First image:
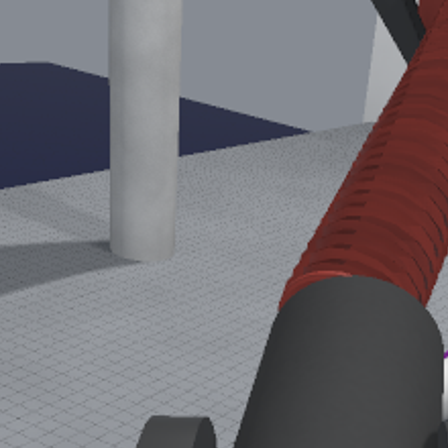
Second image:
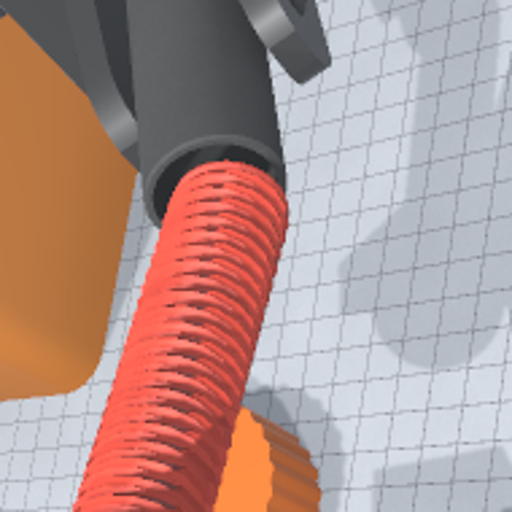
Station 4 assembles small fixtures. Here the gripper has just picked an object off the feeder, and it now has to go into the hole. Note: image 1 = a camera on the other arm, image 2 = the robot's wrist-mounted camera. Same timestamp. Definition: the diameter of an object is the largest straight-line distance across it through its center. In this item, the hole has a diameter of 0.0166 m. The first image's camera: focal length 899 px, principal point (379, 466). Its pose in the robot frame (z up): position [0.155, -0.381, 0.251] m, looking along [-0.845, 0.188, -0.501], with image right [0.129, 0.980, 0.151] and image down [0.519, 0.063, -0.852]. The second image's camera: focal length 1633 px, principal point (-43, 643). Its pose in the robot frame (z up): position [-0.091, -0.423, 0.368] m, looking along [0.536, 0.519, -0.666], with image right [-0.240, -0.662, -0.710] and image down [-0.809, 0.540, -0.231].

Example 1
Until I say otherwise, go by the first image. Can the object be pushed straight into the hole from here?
No. Tilt the object's back end 10.0° left and 12.7° away from the camera, pivoting on its leading end. Move the object 2.1 mm right. Then guide it straight in.
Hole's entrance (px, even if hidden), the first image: (356, 353)
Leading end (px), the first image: (341, 332)
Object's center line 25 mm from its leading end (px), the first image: (400, 206)
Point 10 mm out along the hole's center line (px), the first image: (364, 307)
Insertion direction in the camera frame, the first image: [-0.07, 0.63, -0.77]
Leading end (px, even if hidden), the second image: (231, 206)
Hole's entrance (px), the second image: (215, 193)
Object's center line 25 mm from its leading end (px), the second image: (192, 340)
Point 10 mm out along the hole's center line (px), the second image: (221, 247)
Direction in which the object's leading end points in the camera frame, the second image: [0.28, -0.80, 0.53]
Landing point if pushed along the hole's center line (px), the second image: (228, 185)
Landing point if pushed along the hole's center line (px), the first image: (337, 351)
